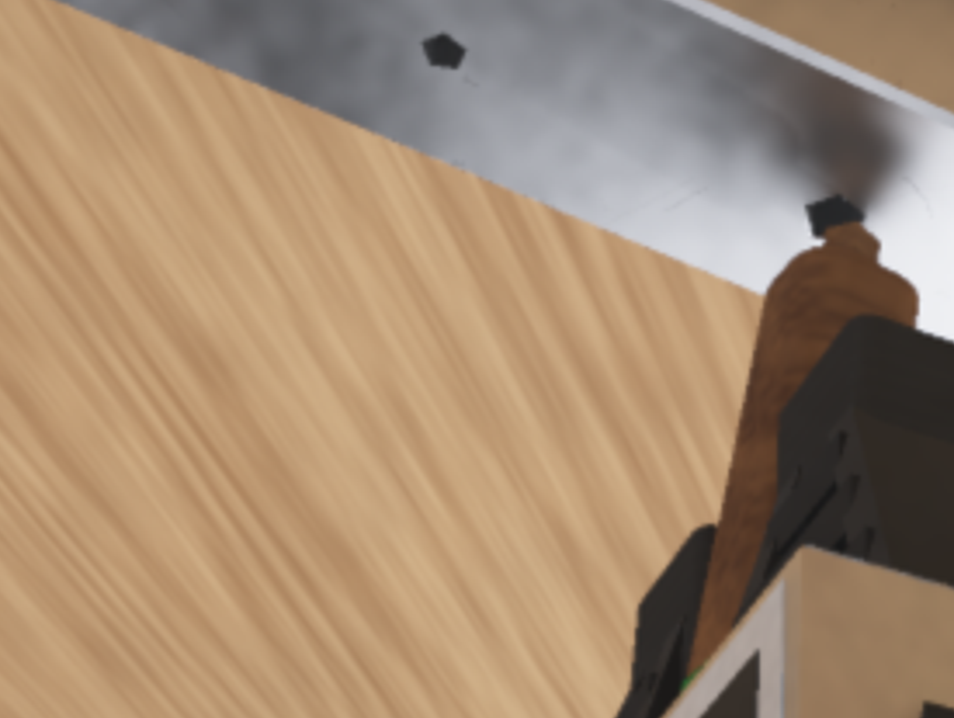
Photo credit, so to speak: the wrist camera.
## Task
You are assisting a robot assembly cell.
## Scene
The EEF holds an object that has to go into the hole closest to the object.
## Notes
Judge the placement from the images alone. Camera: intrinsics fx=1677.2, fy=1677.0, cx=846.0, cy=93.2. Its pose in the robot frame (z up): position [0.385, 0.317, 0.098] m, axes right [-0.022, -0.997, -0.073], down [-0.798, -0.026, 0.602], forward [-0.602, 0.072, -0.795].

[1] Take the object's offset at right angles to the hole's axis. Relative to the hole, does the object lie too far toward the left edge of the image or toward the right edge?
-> It lies too far toward the right edge.
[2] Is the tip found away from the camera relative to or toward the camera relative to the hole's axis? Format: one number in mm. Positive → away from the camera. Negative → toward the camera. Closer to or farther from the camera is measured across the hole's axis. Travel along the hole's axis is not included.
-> 0.3
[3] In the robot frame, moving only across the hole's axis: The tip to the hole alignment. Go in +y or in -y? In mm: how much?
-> 1.2 mm +y
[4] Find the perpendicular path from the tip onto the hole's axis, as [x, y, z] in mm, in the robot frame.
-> [0.4, 1.2, 0.0]
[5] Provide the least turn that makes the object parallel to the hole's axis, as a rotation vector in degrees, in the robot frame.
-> [3, 5, 0]
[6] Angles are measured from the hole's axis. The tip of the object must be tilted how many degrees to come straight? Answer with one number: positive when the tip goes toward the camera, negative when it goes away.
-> -5.0°
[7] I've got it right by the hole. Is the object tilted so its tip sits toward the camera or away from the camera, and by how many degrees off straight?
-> Tip toward the camera, 5.0°
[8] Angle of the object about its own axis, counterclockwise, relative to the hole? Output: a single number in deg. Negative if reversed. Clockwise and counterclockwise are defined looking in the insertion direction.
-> -3.7
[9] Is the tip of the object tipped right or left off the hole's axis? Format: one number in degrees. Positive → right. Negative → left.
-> 2.3
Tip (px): (851, 240)
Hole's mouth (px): (834, 220)
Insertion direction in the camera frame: [0.07, -0.60, 0.80]
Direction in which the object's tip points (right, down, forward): [0.12, -0.66, 0.74]
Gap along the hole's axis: 1.4 mm
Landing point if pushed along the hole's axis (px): (853, 225)
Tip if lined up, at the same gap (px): (832, 234)
